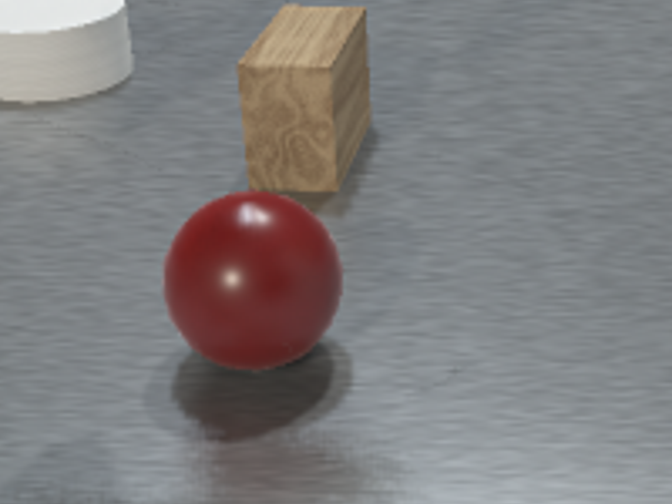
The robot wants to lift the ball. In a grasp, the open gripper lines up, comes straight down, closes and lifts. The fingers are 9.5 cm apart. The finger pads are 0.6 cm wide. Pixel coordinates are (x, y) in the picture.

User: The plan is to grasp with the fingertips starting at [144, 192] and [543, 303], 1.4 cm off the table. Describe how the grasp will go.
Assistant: The fingers miss it, and close on air.
